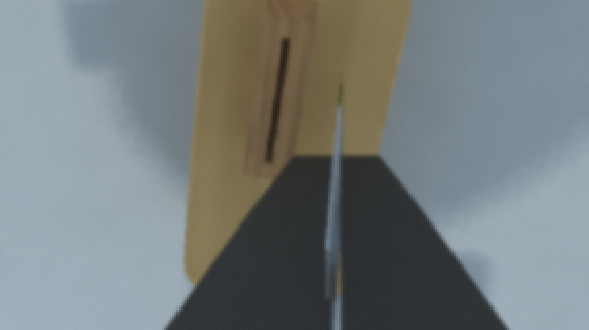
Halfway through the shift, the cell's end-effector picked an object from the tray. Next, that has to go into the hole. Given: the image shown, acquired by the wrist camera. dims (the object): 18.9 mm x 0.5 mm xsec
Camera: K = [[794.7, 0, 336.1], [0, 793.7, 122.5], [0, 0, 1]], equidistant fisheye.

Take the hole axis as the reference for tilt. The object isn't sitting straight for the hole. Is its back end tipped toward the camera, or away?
Toward
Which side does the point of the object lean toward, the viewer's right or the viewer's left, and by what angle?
The viewer's right, 2°
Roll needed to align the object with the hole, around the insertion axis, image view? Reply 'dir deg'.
cw 10
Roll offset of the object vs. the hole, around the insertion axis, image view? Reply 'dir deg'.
ccw 10
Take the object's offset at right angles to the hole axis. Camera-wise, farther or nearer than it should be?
Farther
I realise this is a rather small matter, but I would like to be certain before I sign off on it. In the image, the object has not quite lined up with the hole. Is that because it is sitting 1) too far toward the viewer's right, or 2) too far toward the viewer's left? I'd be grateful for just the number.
1
